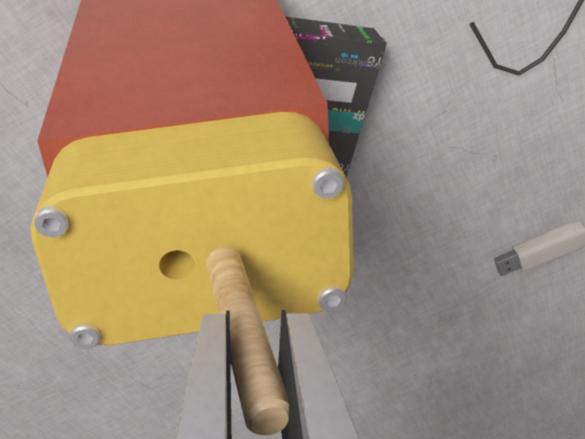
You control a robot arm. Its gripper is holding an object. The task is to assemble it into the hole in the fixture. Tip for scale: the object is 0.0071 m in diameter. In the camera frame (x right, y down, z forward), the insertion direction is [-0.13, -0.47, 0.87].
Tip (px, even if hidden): (223, 259)
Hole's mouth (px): (176, 265)
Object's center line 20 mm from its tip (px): (240, 320)
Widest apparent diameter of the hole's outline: 36 px
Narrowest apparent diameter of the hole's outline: 29 px
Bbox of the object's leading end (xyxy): [210, 248, 236, 270]
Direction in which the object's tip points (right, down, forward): [-0.21, -0.43, 0.88]
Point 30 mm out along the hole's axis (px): (178, 368)
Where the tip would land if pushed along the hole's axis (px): (221, 248)
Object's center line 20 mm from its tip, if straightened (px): (231, 325)
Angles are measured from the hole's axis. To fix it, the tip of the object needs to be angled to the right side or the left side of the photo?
It needs to be angled to the right side.
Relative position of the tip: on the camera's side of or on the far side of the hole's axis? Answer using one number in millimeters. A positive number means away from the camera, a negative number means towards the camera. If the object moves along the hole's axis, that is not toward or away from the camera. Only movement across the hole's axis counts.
-3
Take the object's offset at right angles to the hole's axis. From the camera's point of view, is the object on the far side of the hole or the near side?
The near side
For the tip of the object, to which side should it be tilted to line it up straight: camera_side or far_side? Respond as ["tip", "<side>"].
["tip", "camera_side"]
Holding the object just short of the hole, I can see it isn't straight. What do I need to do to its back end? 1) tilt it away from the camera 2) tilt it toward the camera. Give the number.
1
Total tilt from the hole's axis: 5°
